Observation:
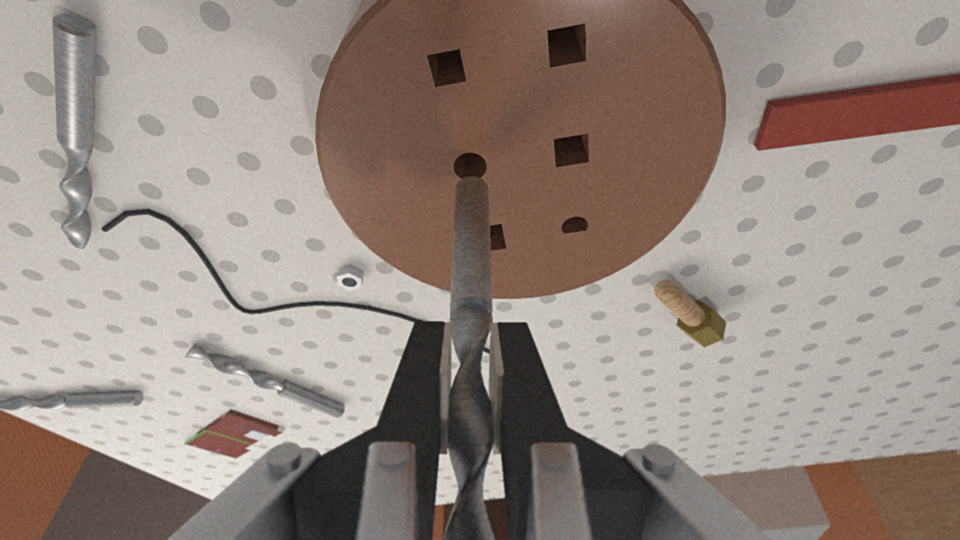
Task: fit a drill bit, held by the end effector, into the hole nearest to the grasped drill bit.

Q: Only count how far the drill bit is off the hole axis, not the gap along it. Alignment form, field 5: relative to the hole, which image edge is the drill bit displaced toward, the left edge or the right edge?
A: Right edge

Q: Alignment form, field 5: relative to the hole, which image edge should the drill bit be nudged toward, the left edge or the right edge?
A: Left edge
